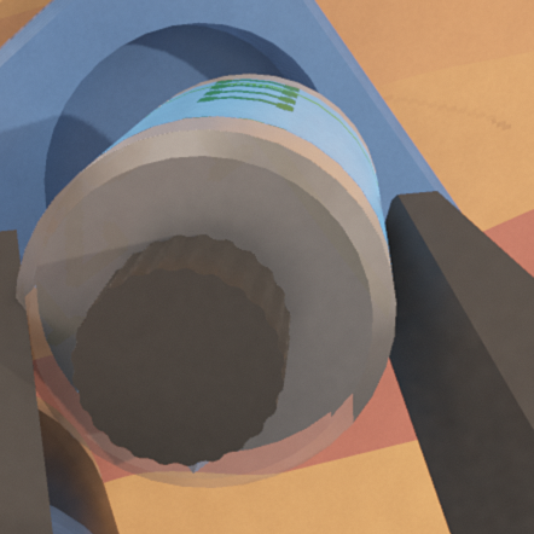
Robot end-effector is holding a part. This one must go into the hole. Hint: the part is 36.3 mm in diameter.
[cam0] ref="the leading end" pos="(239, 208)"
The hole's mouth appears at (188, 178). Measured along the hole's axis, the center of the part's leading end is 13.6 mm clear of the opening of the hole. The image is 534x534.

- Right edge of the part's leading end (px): (360, 216)
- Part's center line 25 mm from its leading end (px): (221, 251)
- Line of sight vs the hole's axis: 13°
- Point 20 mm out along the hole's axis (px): (218, 196)
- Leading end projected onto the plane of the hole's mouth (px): (217, 194)
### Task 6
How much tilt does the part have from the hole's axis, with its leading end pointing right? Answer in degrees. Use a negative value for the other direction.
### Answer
18
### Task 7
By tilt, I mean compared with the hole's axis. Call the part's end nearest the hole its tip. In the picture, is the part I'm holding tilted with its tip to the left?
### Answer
No
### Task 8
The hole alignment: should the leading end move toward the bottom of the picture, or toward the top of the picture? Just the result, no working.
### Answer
Up
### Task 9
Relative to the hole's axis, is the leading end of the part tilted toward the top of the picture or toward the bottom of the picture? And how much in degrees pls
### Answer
4° up
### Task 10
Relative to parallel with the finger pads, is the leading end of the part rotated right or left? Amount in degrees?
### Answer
18° right
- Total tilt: 18°
